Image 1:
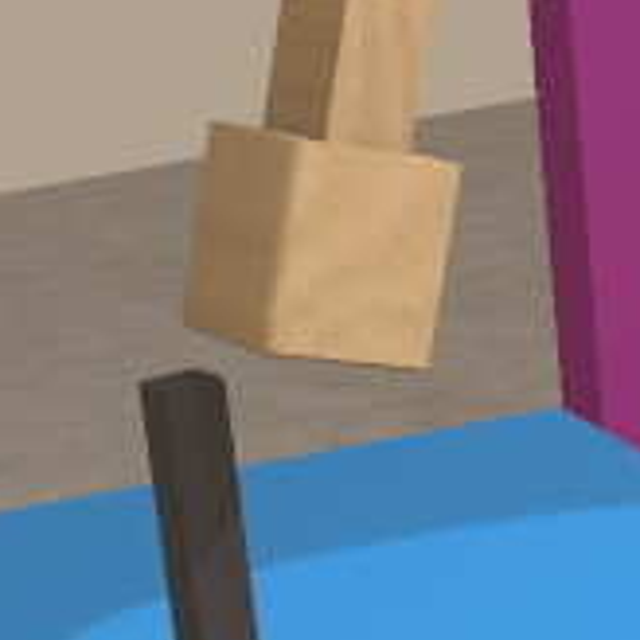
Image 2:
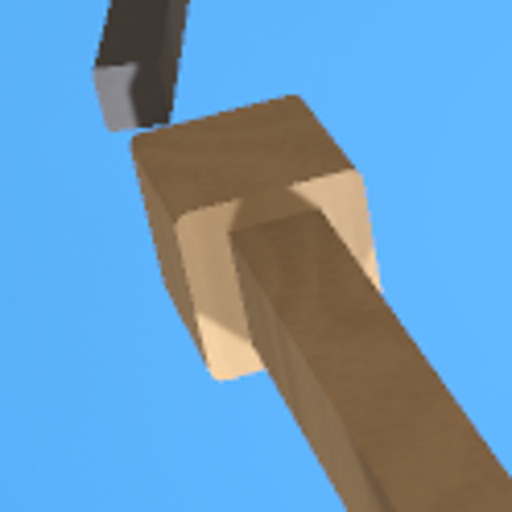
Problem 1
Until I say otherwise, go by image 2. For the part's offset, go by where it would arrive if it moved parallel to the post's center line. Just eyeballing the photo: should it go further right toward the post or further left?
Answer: It should go further left.
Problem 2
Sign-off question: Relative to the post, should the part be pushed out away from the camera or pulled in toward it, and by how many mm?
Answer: In toward the camera, 5.5 mm
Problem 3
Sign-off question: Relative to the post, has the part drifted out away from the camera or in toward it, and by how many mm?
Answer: Out away from the camera, 5.5 mm
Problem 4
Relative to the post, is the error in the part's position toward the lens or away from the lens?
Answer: Away from the lens
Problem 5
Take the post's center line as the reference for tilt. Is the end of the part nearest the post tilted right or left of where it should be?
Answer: left
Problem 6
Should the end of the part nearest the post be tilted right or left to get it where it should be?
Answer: right
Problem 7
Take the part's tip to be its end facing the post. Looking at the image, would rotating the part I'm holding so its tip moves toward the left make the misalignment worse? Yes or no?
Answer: Yes
